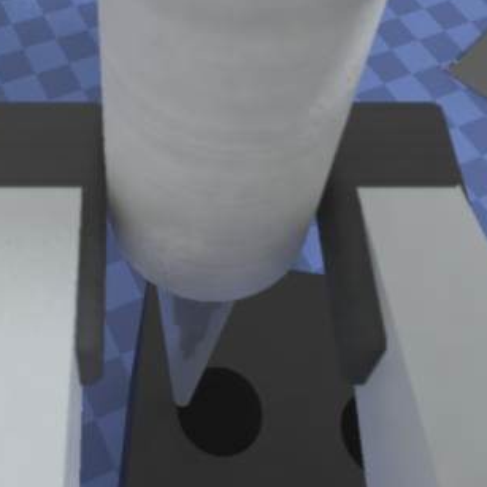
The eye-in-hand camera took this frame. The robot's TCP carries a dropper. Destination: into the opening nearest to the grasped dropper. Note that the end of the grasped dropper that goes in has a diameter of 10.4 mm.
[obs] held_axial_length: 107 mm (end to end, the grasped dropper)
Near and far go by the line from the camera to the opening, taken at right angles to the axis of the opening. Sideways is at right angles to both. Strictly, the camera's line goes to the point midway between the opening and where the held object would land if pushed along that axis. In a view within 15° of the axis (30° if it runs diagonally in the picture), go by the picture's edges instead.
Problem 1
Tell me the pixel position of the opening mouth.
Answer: [219, 410]
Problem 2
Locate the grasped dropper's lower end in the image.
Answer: [181, 397]
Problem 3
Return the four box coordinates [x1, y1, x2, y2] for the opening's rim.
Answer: [177, 366, 262, 457]
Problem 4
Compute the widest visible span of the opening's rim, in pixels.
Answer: 92 px
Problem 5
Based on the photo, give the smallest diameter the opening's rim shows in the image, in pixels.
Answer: 83 px
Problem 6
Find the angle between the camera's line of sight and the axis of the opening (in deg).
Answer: 19.9°
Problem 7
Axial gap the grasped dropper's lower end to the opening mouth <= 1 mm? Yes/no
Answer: yes
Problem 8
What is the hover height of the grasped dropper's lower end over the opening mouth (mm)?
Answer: 0.2 mm
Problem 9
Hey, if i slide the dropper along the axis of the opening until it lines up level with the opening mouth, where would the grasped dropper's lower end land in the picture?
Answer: [181, 398]
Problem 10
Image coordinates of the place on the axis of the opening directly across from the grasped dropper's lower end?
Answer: [220, 409]
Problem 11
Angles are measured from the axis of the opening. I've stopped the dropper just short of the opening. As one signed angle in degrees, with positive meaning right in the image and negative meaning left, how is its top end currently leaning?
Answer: -2.7°
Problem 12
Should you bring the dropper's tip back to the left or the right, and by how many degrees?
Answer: The left, 2.7°
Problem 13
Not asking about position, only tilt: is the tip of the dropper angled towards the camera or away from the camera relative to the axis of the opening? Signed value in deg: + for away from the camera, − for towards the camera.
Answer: 3.1
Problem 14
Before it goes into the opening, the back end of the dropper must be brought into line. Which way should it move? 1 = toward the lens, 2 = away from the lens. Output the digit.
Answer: 2
